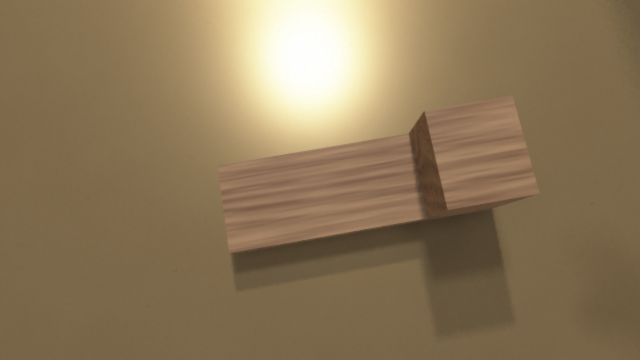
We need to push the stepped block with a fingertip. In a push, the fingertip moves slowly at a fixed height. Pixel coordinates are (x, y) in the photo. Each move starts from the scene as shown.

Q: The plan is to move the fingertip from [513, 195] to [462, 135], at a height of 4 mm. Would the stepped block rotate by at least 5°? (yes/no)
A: yes

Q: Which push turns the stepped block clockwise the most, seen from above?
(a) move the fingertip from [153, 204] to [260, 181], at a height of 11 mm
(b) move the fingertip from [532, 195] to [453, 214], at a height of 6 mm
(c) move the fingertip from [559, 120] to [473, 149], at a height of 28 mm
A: (b)

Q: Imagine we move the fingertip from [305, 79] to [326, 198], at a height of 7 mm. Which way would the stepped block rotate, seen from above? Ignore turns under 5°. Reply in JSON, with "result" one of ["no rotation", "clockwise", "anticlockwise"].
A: {"result": "anticlockwise"}
